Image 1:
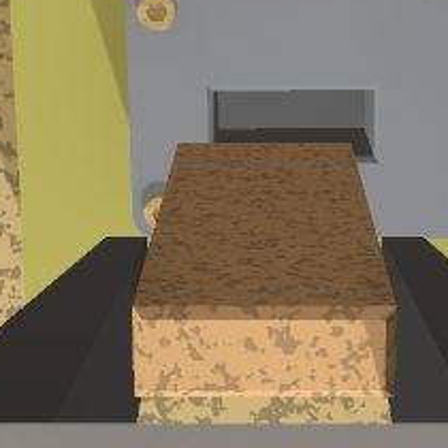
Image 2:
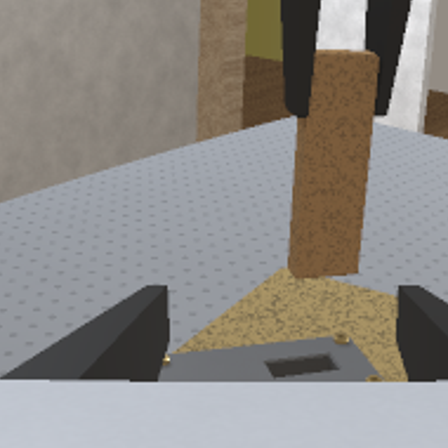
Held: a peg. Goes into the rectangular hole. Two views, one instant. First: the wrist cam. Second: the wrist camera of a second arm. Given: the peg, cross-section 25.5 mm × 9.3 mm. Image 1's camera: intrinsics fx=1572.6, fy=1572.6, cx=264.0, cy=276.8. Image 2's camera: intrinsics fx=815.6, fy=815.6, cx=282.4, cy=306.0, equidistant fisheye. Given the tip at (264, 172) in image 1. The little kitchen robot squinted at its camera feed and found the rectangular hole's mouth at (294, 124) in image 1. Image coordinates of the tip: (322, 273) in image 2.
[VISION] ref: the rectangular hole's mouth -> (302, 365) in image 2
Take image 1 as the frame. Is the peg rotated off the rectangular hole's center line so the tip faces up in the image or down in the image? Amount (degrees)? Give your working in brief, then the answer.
Tip at (264, 172)
50 mm back along its center line: (264, 259)
If it were straight, that would be at (264, 259)
The difference has a component of 0.0 px down in the image
At about 8.16 px/mm, that's 0.0 / 8.16 = 0.0 mm
Its rear end leans asin(0.0 / 50) = 0° that way
Final answer: 0°
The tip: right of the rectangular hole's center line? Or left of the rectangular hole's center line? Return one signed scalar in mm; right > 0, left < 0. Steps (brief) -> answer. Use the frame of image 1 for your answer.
Tip at (264, 172), rectangular hole at (294, 124)
Gap along the axis ≈ 40.6 mm
Pushed straight in, it lands at (264, 123)
Its miss has a component of 29.5 px left
Scale that way ≈ 5.76 px/mm
Offset = 29.5 / 5.76 = 5.1 mm
Final answer: -5.1
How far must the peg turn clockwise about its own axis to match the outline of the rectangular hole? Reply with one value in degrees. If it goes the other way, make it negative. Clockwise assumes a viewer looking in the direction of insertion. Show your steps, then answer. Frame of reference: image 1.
Across its tip, its midline runs from (186, 172) to (342, 172)
Matched to the rectangular hole, that would run from (186, 172) to (342, 171)
So it's rolled about 1° clockwise
Final answer: -1
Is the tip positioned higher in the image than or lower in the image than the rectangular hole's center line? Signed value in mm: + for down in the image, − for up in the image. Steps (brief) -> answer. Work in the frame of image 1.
Tip at (264, 172), rectangular hole at (294, 124)
Gap along the axis ≈ 40.6 mm
Pushed straight in, it lands at (264, 123)
Its miss has a component of 1.2 px up in the image
Scale that way ≈ 5.69 px/mm
Offset = 1.2 / 5.69 = 0.2 mm
Final answer: -0.2
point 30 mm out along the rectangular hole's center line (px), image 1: (297, 159)
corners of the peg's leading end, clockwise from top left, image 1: (185, 148), (343, 148), (342, 195), (186, 195)
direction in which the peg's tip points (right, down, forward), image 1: [0.00, -0.27, 0.96]
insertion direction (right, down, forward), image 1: [0.00, -0.27, 0.96]
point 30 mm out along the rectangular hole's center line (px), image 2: (307, 298)
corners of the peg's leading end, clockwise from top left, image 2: (290, 271), (347, 267), (353, 274), (296, 279)
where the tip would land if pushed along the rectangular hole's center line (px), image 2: (314, 363)
